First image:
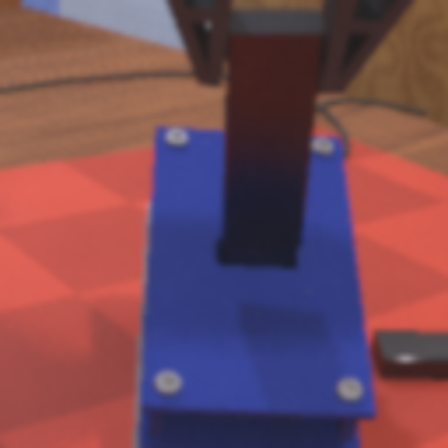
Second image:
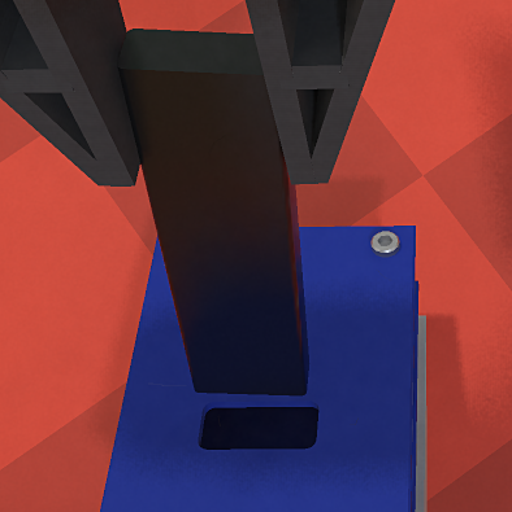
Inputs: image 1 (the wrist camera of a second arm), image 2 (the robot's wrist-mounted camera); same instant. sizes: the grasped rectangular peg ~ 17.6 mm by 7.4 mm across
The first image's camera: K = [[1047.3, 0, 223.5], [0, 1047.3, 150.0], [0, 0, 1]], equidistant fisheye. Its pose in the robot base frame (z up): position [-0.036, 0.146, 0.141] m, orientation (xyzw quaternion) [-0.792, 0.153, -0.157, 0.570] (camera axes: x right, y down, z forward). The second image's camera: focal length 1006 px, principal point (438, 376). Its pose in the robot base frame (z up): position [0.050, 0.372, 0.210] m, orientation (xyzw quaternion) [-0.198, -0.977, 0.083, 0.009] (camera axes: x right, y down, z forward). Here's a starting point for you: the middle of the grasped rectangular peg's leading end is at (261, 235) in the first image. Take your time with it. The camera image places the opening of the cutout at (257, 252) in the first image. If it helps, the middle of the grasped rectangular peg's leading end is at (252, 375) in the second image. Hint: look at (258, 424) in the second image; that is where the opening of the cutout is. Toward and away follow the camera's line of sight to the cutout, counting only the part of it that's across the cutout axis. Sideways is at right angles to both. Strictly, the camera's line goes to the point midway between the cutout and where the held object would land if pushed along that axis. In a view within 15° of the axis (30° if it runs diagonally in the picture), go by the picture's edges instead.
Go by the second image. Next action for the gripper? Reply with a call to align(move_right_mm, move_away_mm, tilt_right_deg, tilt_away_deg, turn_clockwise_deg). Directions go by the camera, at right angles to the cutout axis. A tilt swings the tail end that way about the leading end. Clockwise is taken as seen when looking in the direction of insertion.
align(-1.4, -3.2, -5, -1, 0)
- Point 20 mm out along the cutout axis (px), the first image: (267, 190)
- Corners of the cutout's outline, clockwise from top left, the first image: (215, 235), (297, 240), (300, 269), (215, 265)
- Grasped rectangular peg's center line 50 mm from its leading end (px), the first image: (272, 63)
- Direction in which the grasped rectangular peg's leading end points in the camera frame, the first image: [-0.02, 0.71, 0.71]
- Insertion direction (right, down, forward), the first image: [-0.09, 0.74, 0.67]
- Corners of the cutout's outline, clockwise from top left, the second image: (203, 401), (319, 400), (315, 448), (196, 449)
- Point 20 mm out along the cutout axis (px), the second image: (236, 355)
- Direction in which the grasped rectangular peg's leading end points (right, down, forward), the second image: [-0.05, 0.60, 0.80]
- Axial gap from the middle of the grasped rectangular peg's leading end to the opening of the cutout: 9.4 mm
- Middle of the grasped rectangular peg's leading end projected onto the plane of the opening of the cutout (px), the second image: (262, 406)
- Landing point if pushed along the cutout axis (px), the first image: (257, 263)
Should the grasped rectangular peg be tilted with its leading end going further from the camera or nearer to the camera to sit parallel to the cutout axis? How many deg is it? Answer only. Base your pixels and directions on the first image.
Nearer, 4 degrees
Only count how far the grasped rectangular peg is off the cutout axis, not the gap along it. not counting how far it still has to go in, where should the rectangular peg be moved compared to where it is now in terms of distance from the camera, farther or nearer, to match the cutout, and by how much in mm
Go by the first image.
farther, 3.5 mm
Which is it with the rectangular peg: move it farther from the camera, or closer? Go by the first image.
Move it farther from the camera, 3.5 mm.
